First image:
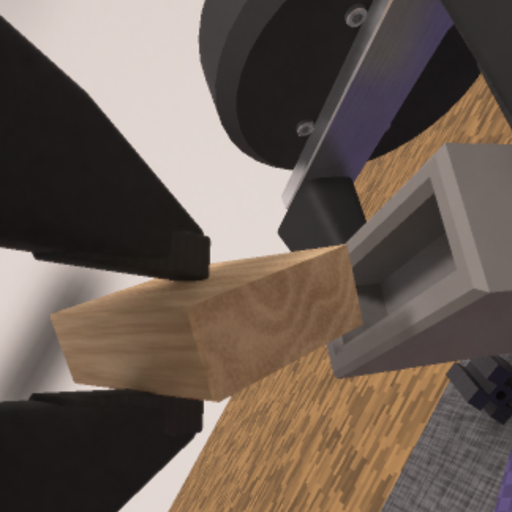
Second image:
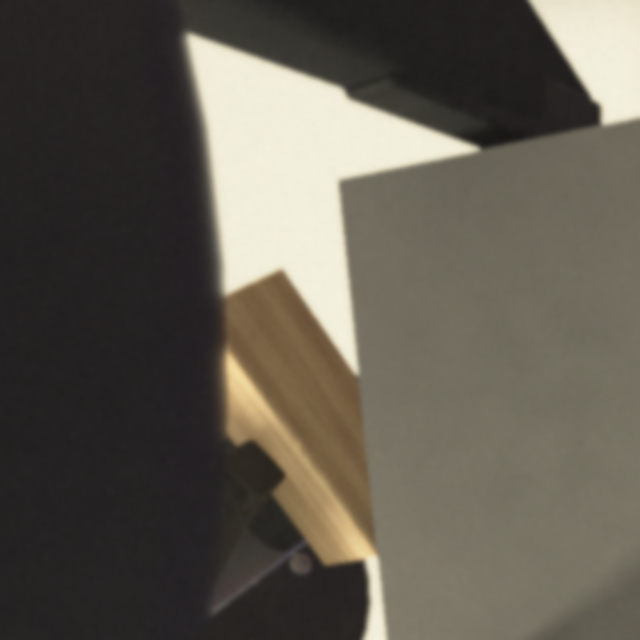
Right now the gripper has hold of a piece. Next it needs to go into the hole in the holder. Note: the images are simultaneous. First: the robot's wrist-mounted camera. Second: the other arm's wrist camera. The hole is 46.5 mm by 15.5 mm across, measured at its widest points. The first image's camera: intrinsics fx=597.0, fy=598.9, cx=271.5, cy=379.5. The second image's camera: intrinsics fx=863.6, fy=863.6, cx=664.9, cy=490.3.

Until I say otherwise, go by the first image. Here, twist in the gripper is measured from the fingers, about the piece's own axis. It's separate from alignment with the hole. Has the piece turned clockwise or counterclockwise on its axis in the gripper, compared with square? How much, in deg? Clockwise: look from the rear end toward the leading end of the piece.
Counterclockwise, 2°

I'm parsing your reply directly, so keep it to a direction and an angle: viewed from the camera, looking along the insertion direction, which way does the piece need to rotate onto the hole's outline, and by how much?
counterclockwise 23°

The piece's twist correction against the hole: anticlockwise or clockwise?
The twist correction is anticlockwise.

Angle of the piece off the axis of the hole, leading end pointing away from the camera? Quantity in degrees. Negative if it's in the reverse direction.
21

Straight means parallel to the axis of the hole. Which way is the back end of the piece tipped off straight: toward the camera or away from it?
The back end is tipped toward the camera.

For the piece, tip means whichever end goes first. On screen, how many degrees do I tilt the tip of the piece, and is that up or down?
13°, down

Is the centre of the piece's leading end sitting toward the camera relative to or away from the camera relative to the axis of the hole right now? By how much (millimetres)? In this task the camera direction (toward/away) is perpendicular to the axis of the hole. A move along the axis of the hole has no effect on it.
0 mm
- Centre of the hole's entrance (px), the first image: (374, 280)
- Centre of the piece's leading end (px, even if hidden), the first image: (269, 290)
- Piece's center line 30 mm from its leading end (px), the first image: (148, 341)
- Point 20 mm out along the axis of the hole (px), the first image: (292, 287)
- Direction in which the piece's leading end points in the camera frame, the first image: [0.69, -0.38, 0.62]
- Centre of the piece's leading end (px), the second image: (331, 412)
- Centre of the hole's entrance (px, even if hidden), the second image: (438, 417)
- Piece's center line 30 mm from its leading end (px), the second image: (292, 442)
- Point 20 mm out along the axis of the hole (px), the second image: (350, 413)
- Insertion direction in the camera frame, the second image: [0.83, 0.07, -0.56]
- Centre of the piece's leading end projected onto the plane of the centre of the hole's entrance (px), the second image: (440, 417)
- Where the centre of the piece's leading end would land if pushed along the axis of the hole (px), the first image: (375, 281)

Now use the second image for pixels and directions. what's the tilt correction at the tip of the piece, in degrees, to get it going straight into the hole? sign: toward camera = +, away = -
-22°

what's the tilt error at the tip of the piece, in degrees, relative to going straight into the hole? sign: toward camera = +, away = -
+22°
